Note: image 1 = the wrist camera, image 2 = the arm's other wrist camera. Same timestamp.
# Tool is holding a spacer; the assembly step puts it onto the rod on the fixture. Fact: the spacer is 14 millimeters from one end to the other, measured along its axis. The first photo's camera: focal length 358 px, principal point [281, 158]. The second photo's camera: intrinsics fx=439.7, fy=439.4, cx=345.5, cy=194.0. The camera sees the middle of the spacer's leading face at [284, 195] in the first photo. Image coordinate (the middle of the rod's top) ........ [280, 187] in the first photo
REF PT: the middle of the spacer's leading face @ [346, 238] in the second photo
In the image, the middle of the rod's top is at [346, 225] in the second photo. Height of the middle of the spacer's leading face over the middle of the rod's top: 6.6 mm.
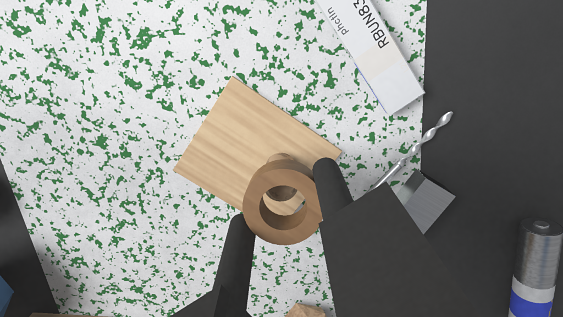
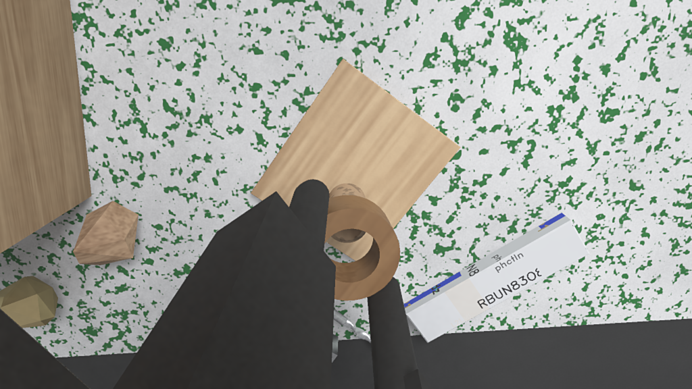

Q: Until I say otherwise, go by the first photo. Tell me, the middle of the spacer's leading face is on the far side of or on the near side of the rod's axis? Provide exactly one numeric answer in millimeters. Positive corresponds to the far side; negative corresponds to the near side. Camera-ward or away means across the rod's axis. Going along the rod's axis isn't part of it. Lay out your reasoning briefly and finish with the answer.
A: The first photo: leading end at [284, 195], rod at [280, 187]
The second photo: leading end at [346, 238], rod at [346, 225]
Let g be the gap along the axis, d the offset away from the first photo's camera, and s the offset to the right in the first photo
s ≈ 1.5 mm
In the first photo it looks 2.9 mm out along the axis: 0.41 g + 0.91 d - 0.01 s = 2.9
In the second photo it looks -0.2 mm across the axis (right is positive): -1.0 d - 0.02 s = -0.2
Solving: g = 6.7 mm, d = 0.2 mm
Final answer: 0.2
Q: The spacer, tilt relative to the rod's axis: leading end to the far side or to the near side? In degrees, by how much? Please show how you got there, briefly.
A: Leading end at [284, 195]
10 mm back along its center line: [283, 204]
If it were straight, that would be at [284, 206]
The difference has a component of 2.1 px to the near side
At about 2.41 px/mm, that's 2.1 / 2.41 = 0.9 mm
Its rear end leans asin(0.9 / 10) = 5° that way, so its leading end points to the far side
Final answer: Far side, 5°
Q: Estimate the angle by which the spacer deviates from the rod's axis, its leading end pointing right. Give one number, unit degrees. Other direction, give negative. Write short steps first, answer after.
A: Leading end at [284, 195]
10 mm back along its center line: [283, 204]
If it were straight, that would be at [284, 206]
The difference has a component of 1.2 px left
At about 2.69 px/mm, that's 1.2 / 2.69 = 0.4 mm
Its rear end leans asin(0.4 / 10) = 2° that way, so its leading end points right
Final answer: 2
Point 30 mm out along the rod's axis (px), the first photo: [280, 224]
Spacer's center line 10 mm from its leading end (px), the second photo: [349, 251]
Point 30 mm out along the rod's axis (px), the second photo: [347, 270]
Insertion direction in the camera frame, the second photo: [0.00, -0.34, 0.94]
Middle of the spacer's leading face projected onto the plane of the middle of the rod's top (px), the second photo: [346, 230]
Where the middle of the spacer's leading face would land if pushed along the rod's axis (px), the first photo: [284, 188]
